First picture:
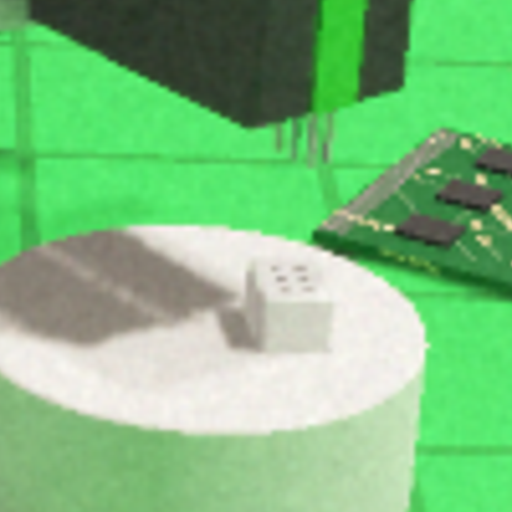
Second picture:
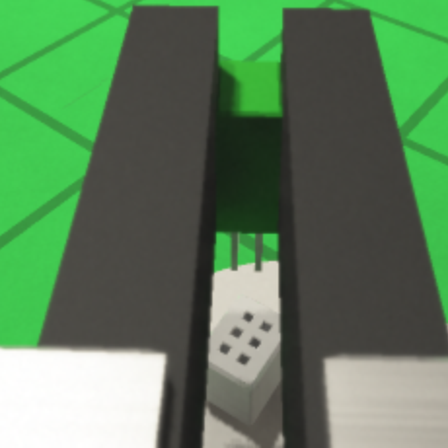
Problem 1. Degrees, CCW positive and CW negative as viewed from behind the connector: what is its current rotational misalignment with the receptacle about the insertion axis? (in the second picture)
31°
